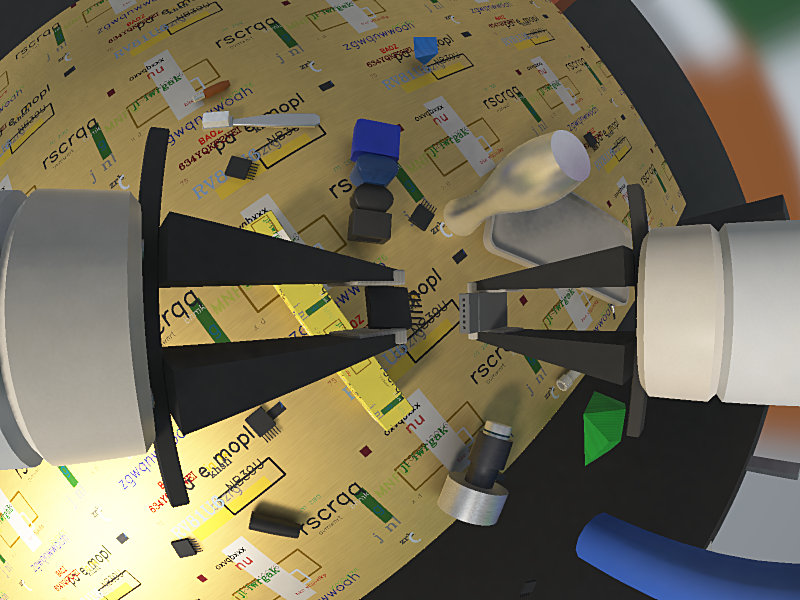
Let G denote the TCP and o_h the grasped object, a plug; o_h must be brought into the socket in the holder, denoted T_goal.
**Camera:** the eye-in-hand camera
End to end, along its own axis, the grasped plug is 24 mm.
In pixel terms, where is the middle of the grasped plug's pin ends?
[422, 309]
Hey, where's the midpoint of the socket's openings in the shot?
[463, 313]
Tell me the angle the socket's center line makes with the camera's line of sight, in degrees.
35 degrees
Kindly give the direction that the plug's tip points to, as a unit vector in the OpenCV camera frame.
[0.85, 0.06, 0.52]
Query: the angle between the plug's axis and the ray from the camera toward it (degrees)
55 degrees
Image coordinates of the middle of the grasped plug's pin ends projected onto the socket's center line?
[426, 317]
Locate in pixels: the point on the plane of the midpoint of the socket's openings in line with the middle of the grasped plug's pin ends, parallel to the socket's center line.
[459, 306]
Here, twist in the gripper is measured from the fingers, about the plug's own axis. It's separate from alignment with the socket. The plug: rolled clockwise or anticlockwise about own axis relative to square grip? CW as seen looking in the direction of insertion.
anticlockwise
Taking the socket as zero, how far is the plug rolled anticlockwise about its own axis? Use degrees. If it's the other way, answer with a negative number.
18
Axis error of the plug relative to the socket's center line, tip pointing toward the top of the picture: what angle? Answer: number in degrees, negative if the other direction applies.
-7
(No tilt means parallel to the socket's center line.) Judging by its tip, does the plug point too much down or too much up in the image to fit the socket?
down
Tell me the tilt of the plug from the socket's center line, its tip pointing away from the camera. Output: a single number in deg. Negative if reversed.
-13
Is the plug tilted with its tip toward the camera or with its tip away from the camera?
It's tilted 13° with its tip toward the camera.
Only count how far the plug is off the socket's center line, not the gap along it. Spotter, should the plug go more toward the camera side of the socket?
Yes
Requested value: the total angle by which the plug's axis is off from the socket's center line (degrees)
15 degrees
